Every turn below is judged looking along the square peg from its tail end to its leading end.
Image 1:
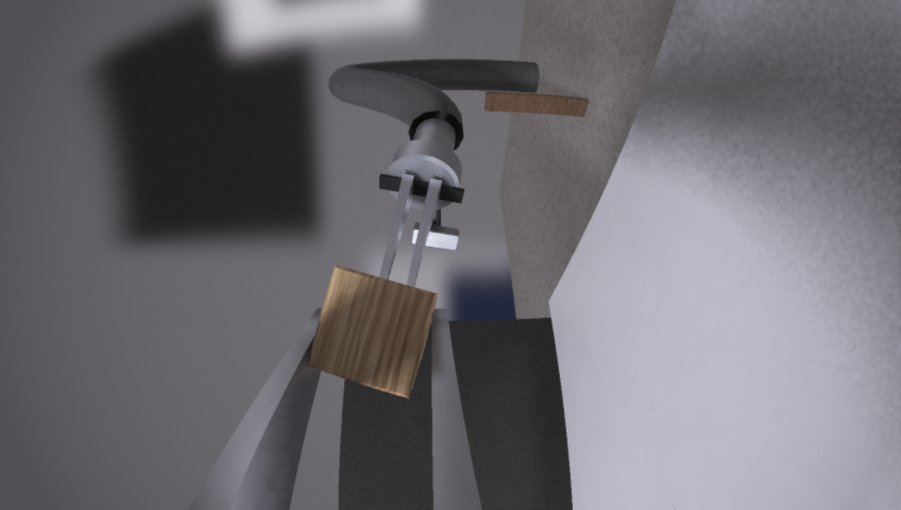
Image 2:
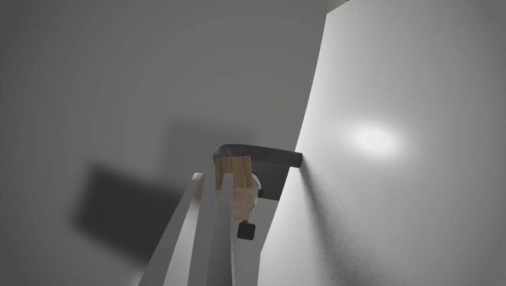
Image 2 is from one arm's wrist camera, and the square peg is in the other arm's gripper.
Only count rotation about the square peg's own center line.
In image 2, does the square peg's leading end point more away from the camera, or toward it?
toward
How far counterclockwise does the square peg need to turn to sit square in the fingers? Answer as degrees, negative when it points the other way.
16
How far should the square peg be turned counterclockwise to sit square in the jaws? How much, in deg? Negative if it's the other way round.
16
